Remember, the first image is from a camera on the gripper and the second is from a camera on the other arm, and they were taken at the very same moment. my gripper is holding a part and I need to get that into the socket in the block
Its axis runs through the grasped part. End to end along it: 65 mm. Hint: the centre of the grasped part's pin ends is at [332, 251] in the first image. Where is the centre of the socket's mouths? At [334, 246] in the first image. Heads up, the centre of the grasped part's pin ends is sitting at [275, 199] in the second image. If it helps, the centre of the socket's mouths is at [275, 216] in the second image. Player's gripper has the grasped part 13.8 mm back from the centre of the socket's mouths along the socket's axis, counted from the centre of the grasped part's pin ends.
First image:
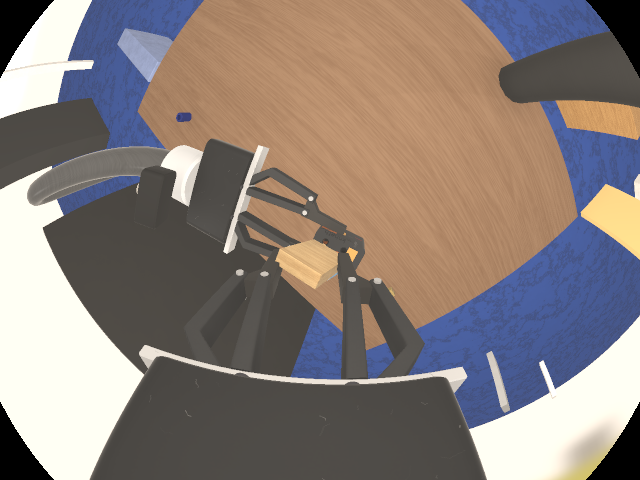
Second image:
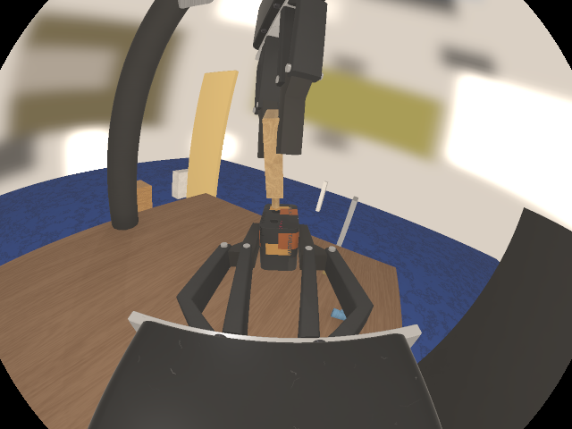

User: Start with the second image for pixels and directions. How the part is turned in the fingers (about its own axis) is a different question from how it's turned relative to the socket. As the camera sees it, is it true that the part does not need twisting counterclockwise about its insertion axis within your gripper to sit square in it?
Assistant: No

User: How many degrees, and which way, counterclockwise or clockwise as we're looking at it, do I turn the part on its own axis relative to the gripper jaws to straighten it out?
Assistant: 21 degrees counterclockwise

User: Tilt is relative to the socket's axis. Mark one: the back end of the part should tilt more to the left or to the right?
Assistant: right

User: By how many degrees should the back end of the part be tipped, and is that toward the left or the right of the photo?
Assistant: 2°, toward the right.

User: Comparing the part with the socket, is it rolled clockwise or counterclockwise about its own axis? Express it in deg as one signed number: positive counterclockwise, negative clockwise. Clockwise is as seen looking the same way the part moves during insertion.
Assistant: +2

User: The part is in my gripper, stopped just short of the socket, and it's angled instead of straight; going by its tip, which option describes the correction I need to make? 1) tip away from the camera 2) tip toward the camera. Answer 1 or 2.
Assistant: 2

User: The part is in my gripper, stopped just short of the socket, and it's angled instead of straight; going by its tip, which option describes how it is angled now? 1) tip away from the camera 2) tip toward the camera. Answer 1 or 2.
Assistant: 1
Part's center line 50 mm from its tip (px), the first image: [307, 263]
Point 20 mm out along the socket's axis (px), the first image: [332, 253]
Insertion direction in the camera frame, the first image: [0.17, -0.28, 0.95]
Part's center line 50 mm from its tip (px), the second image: [274, 136]
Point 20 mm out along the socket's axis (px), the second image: [275, 191]
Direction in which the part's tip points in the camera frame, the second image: [0.00, 0.78, 0.63]
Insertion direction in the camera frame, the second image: [-0.03, 0.92, 0.39]
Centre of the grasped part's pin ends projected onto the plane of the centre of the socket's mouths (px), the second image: [275, 216]
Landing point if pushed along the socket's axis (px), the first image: [334, 246]
